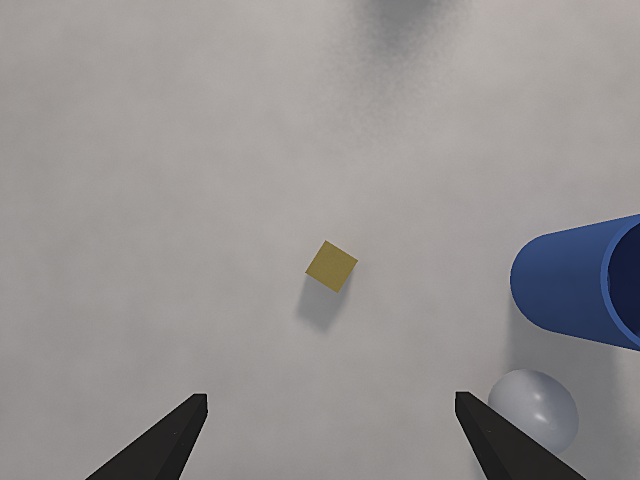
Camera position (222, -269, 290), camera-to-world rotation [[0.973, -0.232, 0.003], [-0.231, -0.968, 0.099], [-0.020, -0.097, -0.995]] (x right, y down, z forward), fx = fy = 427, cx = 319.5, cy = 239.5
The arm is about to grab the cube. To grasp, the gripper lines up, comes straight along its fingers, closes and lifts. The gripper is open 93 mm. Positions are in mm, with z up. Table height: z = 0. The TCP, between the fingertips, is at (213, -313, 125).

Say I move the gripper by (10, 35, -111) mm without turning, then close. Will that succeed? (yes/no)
no

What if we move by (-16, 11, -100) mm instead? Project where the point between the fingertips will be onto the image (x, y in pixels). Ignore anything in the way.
(300, 343)
